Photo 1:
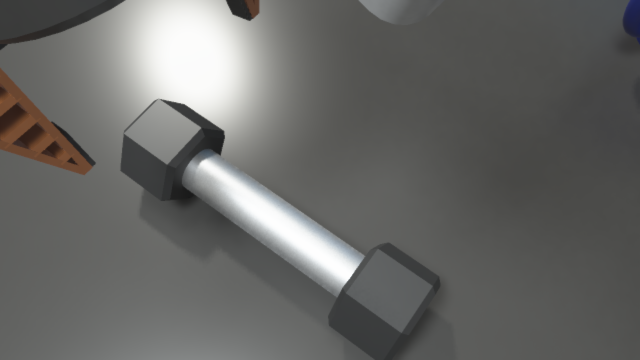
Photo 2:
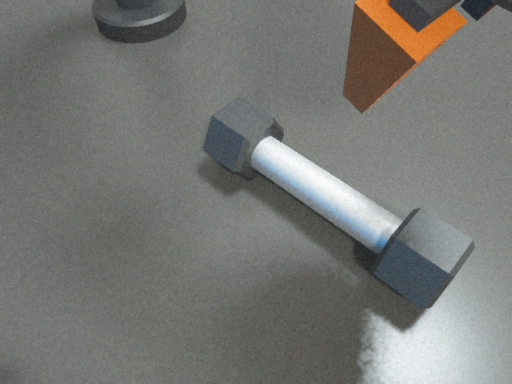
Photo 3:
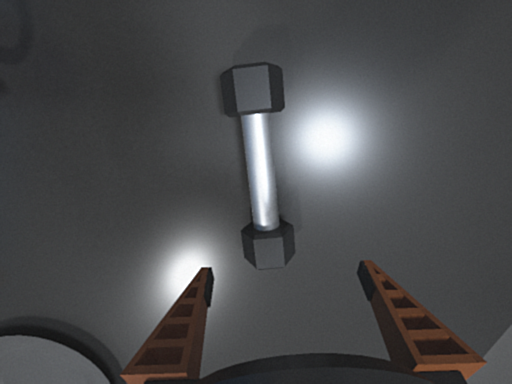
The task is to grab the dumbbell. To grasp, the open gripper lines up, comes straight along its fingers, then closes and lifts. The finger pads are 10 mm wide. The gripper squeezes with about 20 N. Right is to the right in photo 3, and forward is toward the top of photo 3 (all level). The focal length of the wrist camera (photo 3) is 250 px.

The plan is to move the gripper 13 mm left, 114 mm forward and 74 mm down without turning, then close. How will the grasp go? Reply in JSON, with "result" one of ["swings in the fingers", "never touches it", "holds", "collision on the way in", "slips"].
{"result": "never touches it"}

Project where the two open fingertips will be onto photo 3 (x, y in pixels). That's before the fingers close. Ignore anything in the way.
[204, 56] and [314, 50]

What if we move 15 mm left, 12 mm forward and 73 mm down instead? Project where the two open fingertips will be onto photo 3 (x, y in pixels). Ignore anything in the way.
[209, 203] and [303, 199]

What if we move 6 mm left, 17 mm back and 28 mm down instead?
[212, 270] and [327, 265]

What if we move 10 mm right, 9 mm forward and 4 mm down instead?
[234, 252] and [377, 245]

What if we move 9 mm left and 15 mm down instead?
[200, 256] and [330, 251]
